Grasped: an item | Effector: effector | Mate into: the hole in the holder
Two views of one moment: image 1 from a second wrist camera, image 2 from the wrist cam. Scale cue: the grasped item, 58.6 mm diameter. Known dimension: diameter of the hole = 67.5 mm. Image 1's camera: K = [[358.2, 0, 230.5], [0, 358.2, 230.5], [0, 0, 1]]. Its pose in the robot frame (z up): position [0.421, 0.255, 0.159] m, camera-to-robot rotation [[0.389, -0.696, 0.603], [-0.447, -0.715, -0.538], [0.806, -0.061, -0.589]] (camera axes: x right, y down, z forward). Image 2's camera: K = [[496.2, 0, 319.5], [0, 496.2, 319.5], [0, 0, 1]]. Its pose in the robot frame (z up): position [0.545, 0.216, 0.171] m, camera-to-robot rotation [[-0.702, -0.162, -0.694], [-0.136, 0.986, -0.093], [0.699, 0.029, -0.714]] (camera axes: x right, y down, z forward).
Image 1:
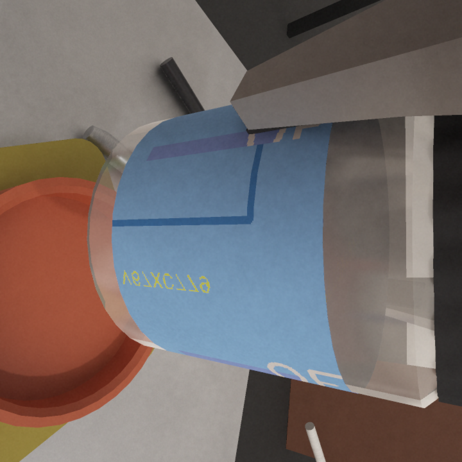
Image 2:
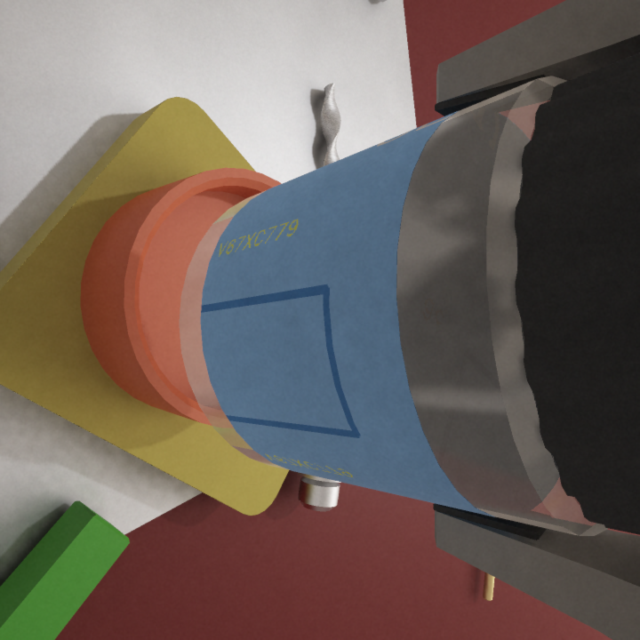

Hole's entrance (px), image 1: (80, 295)
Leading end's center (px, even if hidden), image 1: (176, 234)
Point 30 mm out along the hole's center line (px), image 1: (141, 300)
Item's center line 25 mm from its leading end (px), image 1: (258, 234)
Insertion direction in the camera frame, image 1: [-0.81, 0.06, 0.59]
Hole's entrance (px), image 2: (250, 299)
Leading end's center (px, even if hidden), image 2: (297, 328)
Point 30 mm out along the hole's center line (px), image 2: (320, 299)
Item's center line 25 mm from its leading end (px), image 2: (387, 320)
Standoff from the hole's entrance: 40 mm
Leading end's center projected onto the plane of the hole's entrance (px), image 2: (200, 322)
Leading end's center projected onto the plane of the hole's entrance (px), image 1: (90, 241)
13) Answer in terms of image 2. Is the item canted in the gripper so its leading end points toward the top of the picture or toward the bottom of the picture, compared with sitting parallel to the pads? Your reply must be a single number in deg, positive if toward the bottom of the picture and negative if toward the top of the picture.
6
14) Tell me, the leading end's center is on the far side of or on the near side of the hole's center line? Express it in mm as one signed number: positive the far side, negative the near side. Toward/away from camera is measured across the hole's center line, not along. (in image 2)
-17
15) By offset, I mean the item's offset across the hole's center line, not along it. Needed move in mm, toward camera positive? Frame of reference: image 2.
-17 mm
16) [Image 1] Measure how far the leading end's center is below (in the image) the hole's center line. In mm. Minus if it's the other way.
-18
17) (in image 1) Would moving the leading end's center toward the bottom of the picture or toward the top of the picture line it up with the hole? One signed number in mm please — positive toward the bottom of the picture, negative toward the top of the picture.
18
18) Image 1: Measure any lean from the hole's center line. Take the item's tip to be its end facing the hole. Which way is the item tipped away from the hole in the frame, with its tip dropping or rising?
rising
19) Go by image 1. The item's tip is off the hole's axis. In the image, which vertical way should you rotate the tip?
Down
